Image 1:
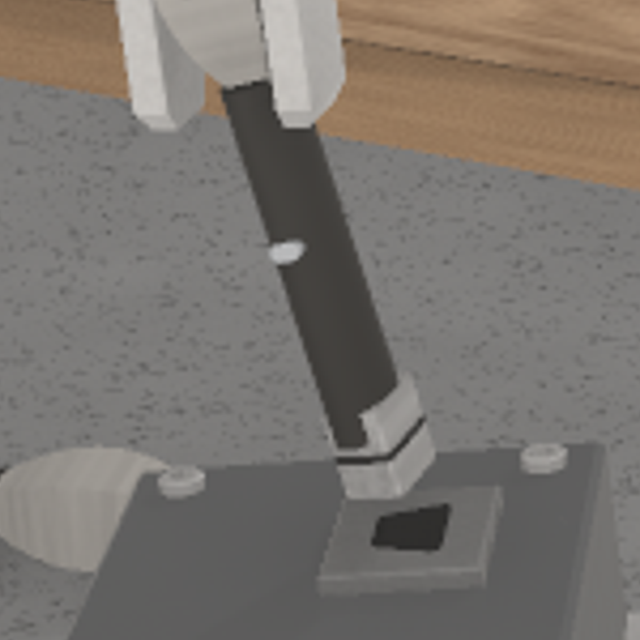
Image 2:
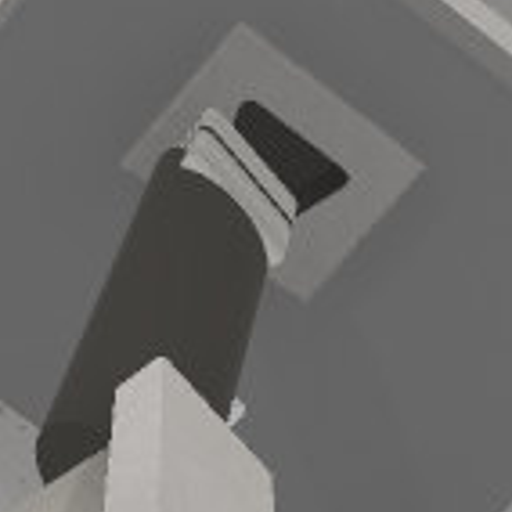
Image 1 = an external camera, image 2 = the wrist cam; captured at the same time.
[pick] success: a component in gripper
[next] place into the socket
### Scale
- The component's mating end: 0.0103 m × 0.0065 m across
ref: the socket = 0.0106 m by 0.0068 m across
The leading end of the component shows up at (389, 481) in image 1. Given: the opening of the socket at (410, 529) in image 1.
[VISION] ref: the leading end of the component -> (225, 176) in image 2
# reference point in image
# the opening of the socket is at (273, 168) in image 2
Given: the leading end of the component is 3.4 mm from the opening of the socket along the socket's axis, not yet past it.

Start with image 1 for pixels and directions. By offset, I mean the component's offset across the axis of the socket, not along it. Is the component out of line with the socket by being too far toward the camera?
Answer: No

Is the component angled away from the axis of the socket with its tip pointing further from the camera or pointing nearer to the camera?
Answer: Nearer
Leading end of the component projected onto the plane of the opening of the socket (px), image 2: (224, 161)
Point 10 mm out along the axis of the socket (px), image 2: (279, 215)
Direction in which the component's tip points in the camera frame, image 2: [0.16, -0.35, 0.92]

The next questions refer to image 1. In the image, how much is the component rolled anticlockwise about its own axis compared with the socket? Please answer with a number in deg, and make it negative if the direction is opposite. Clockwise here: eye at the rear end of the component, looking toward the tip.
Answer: -12

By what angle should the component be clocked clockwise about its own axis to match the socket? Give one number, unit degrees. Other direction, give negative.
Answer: -12
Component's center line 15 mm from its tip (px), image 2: (192, 273)
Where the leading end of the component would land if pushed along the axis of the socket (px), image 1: (394, 515)
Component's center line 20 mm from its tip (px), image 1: (324, 281)
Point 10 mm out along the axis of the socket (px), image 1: (396, 428)

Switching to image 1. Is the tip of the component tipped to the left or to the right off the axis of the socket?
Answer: Right

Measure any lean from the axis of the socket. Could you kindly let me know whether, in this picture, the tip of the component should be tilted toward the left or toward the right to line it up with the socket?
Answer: The tip should be tilted toward the left.

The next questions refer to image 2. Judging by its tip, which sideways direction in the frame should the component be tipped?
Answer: Left
